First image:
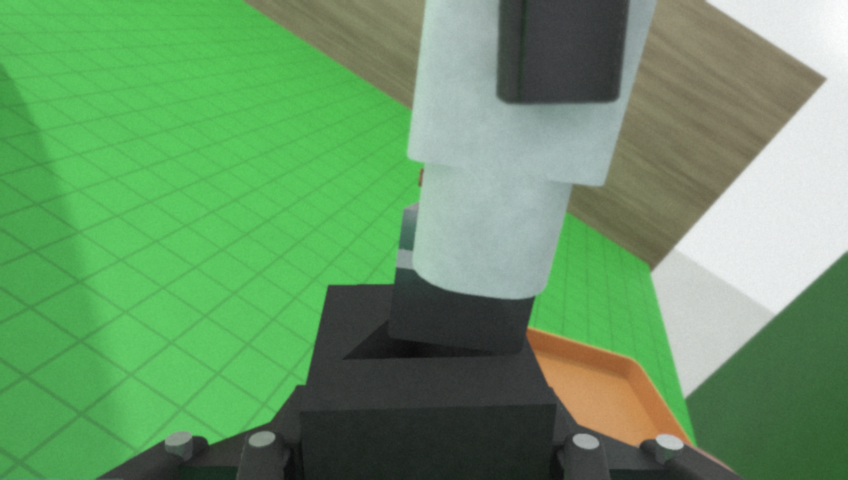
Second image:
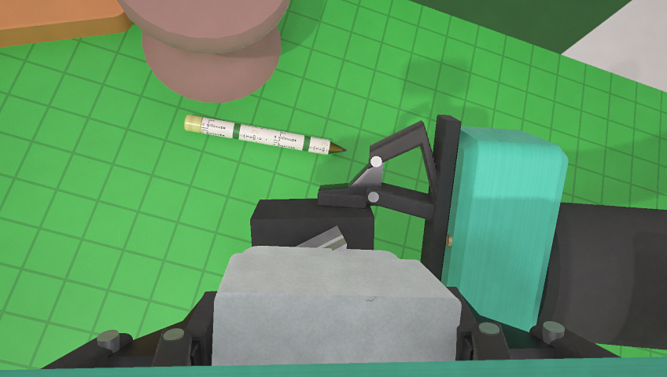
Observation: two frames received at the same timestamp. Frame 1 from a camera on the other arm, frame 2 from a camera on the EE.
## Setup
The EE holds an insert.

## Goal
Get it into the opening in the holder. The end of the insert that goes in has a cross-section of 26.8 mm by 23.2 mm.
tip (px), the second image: [315, 256]
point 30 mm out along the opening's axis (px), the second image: [312, 307]
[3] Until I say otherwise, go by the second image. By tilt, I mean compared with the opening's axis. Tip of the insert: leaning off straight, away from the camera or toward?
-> Away
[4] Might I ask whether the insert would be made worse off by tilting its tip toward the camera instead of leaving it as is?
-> No
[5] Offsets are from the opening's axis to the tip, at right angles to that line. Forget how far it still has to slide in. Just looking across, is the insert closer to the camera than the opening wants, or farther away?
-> closer
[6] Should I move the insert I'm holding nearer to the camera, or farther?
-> I should move it farther.
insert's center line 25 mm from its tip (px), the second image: [320, 277]
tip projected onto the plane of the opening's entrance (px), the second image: [315, 254]
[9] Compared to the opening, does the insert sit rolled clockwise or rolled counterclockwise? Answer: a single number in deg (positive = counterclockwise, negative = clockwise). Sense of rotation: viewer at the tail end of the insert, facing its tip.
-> -5
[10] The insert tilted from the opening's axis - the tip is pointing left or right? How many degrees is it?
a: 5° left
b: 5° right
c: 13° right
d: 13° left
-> a
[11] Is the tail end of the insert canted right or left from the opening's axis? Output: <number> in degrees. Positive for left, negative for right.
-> -5
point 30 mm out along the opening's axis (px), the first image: [423, 198]
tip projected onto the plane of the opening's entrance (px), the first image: [453, 334]
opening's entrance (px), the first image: [421, 333]
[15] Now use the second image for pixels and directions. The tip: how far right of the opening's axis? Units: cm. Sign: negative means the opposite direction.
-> 0.0
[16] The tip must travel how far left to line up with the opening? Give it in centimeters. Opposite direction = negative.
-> 0.0
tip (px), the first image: [453, 325]
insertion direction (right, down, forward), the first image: [-0.01, 0.93, 0.36]
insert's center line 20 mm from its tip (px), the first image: [469, 240]
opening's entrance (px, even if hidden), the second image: [313, 269]
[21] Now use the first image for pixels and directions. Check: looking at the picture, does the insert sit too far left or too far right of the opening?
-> Too far right
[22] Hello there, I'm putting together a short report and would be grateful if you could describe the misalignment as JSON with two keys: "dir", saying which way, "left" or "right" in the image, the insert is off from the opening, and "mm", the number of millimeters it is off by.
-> {"dir": "right", "mm": 7}
